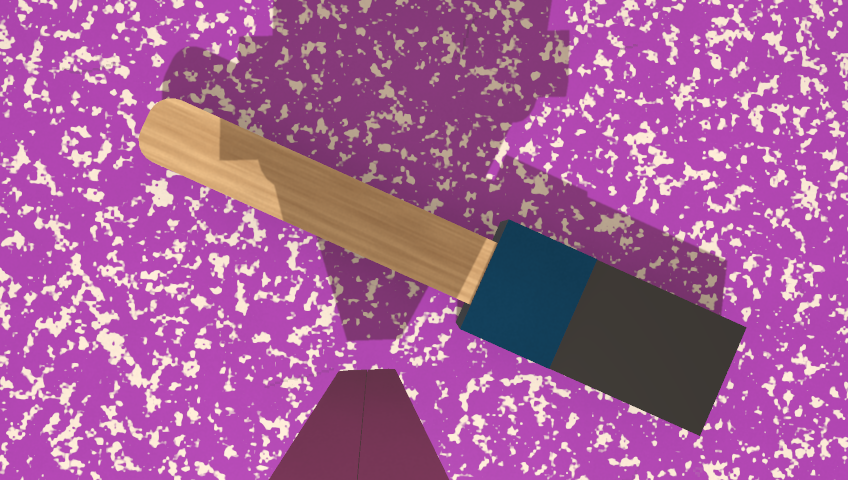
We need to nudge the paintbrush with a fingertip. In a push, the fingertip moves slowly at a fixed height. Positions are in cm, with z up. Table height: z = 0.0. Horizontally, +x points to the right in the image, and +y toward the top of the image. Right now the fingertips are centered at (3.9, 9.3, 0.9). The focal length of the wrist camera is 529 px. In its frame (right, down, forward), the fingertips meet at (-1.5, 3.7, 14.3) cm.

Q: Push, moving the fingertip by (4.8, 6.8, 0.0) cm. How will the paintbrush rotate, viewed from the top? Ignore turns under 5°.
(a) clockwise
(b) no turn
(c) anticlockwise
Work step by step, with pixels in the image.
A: The push goes from (368, 377) to (543, 127).
In the image, it goes mostly up.
The center of mass is at (470, 268).
The push's line passes left of the center of mass.
Pushing up, left of the center of mass, turns it clockwise.
Answer: a

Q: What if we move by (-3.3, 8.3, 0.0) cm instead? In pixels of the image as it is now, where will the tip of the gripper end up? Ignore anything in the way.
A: (246, 71)
